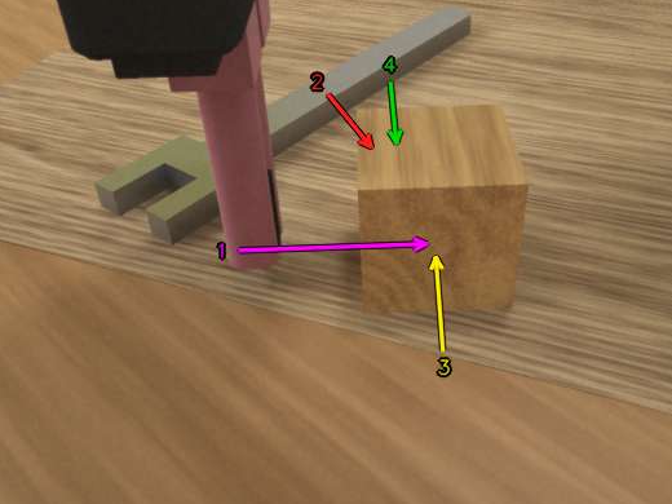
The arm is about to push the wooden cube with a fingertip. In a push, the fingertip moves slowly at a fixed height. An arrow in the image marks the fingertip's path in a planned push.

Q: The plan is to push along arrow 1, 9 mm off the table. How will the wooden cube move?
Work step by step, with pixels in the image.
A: The push goes from [240, 250] to [425, 243].
In the image, it goes mostly right.
The center of mass is at [433, 207]. Projected to the push's height, it's at [432, 244].
The push's line passes through the center of mass.
Pushing right, through the center of mass, slides it with almost no turn.
Answer: It slides along with almost no turn.
